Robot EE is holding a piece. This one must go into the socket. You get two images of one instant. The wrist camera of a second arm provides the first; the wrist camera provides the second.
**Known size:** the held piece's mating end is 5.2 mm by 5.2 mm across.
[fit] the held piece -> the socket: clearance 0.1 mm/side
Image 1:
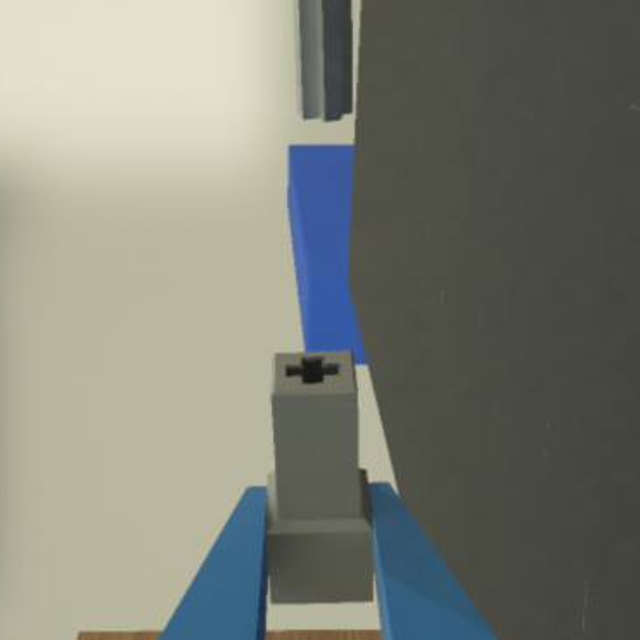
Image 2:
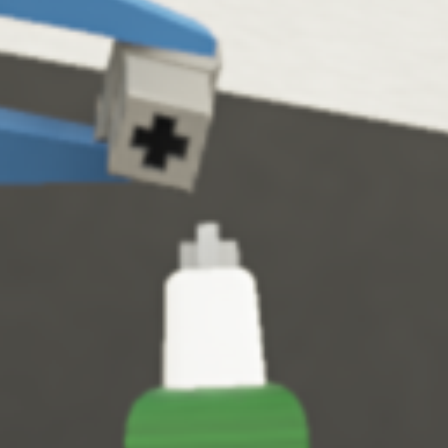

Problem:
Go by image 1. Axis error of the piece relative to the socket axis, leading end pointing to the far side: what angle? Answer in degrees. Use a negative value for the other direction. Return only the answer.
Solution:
1
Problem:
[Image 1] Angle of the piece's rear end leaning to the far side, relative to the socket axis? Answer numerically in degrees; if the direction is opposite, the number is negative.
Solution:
-1
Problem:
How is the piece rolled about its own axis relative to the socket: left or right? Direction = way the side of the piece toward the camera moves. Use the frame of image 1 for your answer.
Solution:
right
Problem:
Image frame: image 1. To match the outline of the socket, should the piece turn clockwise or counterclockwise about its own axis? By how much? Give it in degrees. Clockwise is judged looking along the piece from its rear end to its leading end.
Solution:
clockwise, 16°
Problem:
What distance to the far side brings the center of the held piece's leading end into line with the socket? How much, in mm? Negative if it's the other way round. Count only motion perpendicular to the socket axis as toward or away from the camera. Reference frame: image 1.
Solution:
-5
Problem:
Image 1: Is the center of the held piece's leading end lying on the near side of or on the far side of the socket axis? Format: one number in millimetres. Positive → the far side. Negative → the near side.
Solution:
5
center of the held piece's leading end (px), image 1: (325, 114)
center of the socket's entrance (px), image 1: (313, 369)
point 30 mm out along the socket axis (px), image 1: (303, 88)
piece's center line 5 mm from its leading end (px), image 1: (324, 62)
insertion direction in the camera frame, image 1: [0.06, 0.85, 0.52]
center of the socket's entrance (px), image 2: (159, 143)
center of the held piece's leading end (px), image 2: (208, 250)
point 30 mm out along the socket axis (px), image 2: (163, 231)
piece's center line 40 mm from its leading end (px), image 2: (215, 418)
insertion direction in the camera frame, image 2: [0.00, -0.38, 0.93]
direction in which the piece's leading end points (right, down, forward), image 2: [0.02, -0.37, 0.93]
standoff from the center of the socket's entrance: 26 mm
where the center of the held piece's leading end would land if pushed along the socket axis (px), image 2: (200, 172)
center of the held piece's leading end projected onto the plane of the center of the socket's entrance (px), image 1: (331, 348)
